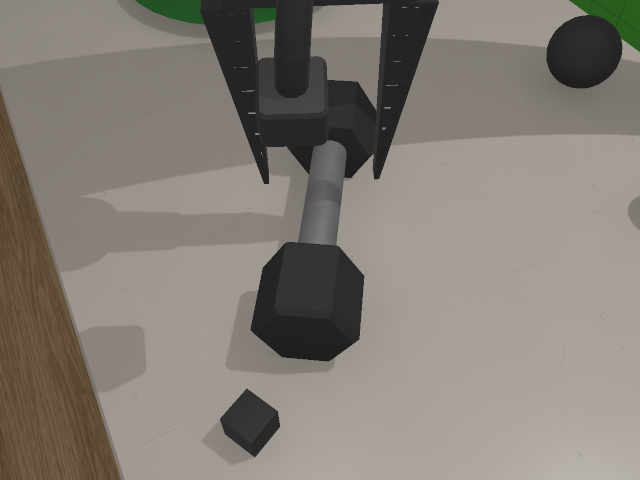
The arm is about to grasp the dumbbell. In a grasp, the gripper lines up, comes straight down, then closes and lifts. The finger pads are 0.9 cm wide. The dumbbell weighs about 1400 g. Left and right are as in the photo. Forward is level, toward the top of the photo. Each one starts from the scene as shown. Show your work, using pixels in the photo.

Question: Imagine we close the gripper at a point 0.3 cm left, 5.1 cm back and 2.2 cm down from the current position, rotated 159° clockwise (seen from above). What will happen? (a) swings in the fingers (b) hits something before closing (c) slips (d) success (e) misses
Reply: Open fingertips: (266, 281) and (365, 245)
Their height above the table: 3.2 cm
Way in: a finger hits the dumbbell at (267, 281).
Answer: b

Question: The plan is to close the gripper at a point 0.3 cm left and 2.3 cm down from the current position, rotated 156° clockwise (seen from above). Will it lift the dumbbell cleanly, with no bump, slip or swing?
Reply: Open fingertips: (272, 217) and (361, 183)
Their height above the table: 3.1 cm
Way in: clear.
The fingers overlap it by 0.8 cm from their tips.
They meet a corner or a slope.
That's too steep for friction to hold.
Answer: No.

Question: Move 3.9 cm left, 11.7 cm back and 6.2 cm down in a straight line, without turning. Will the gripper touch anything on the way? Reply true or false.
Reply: Path of the gripper's tip: (321, 176) to (256, 395)
Height above the table: 5.4 cm to -0.8 cm
After 5.9 cm, a finger hits the dumbbell at (349, 260).
Answer: true
